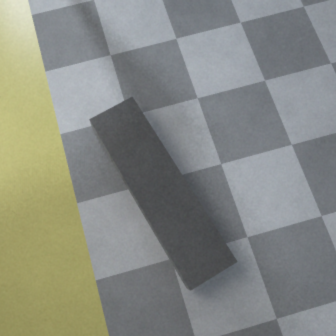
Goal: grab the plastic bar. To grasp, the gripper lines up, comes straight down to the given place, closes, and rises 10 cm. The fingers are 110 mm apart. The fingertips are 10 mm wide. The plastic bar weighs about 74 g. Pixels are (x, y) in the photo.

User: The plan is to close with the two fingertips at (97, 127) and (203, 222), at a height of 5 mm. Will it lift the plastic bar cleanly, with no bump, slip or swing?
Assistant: No.
